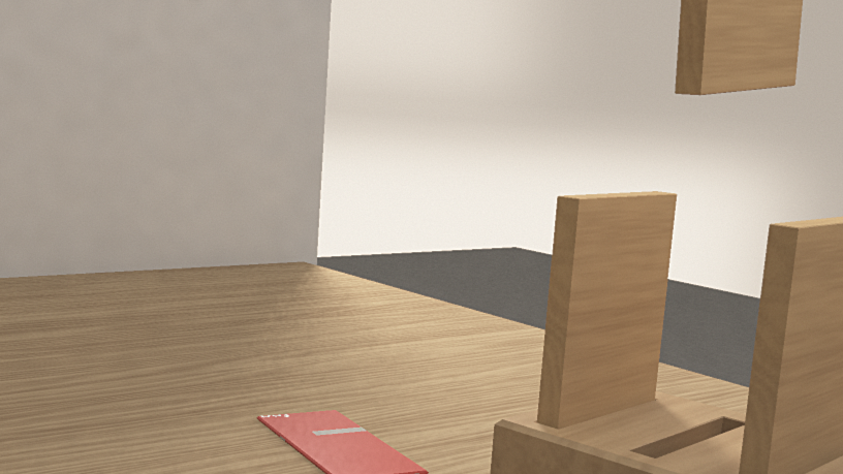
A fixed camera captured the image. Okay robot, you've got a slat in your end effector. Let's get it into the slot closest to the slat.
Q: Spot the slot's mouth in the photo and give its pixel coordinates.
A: (691, 435)
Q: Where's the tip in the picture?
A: (738, 89)
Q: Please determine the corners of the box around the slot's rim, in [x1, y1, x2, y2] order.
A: [627, 416, 748, 458]
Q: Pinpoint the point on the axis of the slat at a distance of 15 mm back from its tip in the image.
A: (744, 15)
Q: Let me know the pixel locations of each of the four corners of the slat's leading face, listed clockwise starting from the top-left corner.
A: (674, 93), (770, 84), (795, 85), (700, 95)
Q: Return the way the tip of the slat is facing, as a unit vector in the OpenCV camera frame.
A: [0.00, 0.97, 0.23]
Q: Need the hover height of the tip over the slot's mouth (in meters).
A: 0.0747 m
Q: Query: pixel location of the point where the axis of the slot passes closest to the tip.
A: (731, 89)
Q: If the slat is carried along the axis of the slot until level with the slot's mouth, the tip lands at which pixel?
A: (697, 436)
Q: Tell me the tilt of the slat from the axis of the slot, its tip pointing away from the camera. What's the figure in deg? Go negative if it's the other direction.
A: 5
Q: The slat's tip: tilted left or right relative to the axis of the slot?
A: Right
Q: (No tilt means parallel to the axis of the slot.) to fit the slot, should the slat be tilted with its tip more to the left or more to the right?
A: left
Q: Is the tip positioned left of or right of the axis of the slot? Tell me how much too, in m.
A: Right, 0.0014 m
